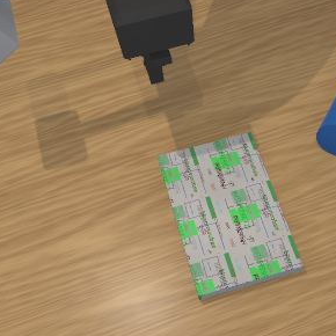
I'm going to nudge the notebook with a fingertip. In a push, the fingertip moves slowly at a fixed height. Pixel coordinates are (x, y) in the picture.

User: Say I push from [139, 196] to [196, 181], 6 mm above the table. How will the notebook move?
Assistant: It slides, and turns clockwise by about 15° (seen from above).
